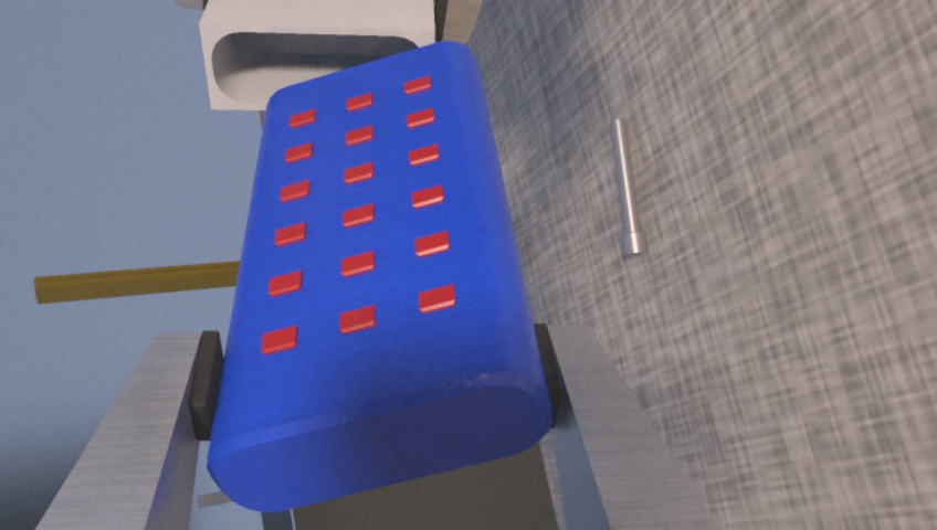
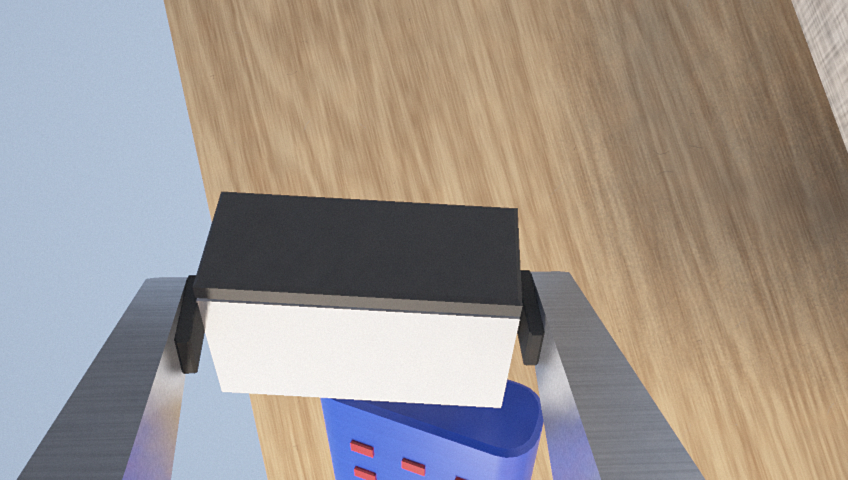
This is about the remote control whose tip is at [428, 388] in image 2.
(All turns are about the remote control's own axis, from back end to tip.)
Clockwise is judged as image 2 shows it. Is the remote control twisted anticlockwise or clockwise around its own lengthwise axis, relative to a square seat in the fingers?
Clockwise
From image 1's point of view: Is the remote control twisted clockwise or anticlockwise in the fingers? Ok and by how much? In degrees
18 degrees anticlockwise
